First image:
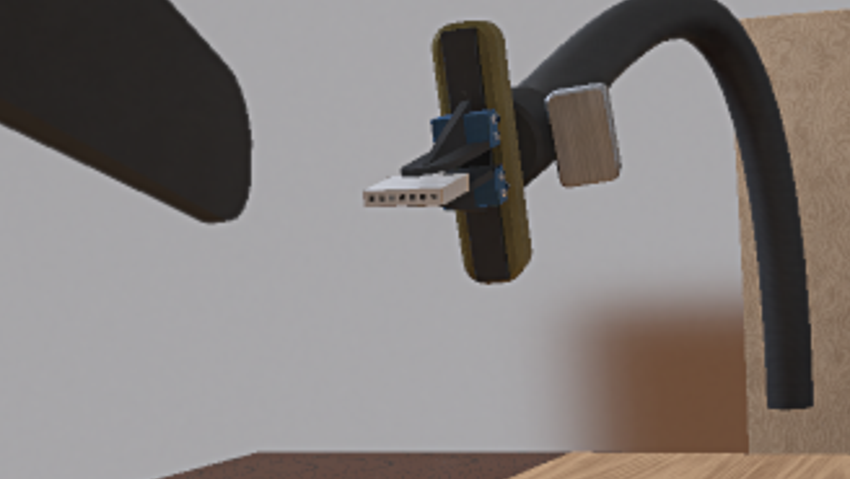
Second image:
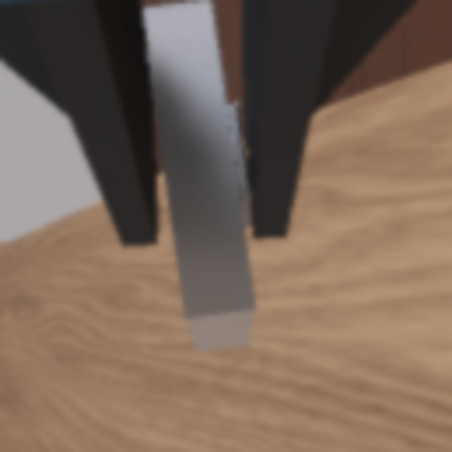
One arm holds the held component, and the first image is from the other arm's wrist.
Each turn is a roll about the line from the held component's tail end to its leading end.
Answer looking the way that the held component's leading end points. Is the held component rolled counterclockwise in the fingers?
Yes
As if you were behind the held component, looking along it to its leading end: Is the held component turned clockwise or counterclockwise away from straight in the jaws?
Counterclockwise
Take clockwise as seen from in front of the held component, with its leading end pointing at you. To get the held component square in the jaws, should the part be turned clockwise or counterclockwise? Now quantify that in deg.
5° counterclockwise
